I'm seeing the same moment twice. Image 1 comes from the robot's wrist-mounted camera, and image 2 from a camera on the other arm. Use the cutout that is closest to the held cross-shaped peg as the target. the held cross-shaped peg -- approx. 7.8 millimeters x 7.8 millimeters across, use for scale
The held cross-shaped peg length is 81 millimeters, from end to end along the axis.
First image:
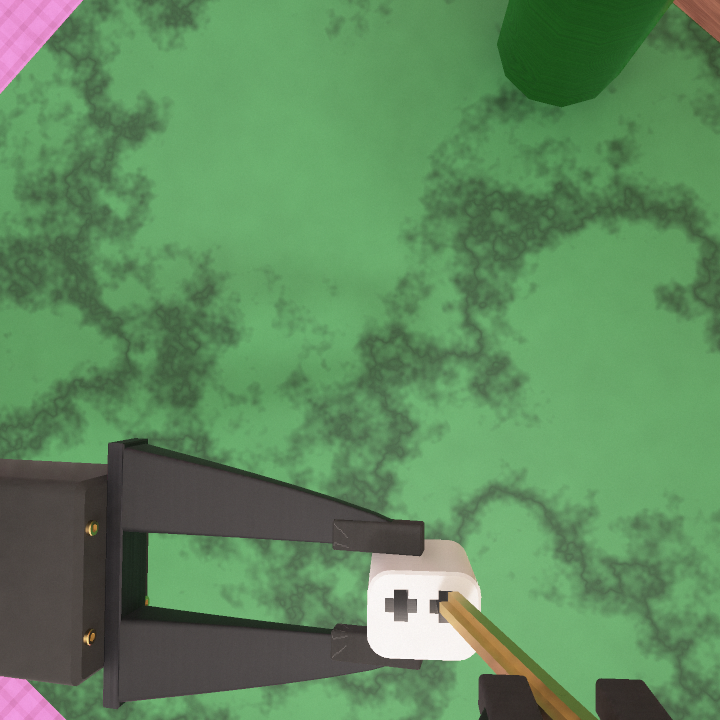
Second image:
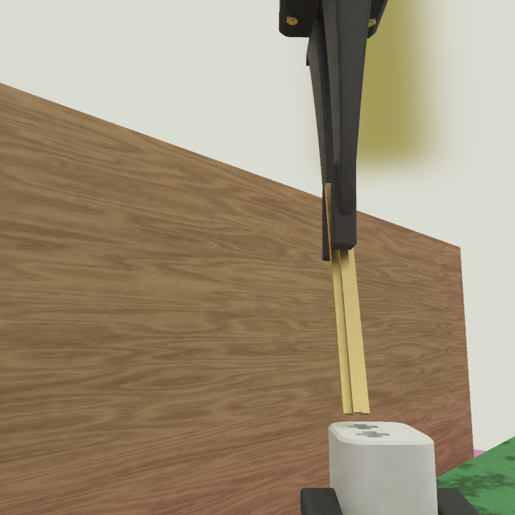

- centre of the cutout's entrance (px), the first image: (445, 606)
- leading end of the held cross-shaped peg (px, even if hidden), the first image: (452, 605)
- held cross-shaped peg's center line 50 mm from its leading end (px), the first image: (536, 688)
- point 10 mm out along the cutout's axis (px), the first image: (448, 620)
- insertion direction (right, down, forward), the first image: [0.05, 0.01, 1.00]
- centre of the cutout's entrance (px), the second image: (362, 426)
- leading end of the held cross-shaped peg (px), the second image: (355, 415)
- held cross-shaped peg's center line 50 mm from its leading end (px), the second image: (342, 261)
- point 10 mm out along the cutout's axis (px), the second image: (361, 391)
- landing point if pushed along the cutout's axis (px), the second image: (356, 425)
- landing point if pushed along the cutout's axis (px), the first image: (451, 601)
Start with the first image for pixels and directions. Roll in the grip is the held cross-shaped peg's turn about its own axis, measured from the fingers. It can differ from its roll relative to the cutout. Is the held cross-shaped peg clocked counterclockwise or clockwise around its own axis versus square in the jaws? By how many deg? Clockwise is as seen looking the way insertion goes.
counterclockwise, 1 deg
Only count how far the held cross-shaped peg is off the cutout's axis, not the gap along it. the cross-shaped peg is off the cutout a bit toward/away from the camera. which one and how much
toward, 1.0 mm
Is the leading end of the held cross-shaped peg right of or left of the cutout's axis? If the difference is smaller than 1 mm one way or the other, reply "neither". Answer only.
right
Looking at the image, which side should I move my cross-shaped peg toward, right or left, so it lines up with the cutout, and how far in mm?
Left, 2.0 mm
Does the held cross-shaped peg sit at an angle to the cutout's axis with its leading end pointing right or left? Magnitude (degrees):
left, 14 deg
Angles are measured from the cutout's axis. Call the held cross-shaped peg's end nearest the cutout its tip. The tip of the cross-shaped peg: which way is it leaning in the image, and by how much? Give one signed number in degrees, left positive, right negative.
14°
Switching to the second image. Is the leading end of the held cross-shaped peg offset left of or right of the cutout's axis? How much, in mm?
left, 1.8 mm
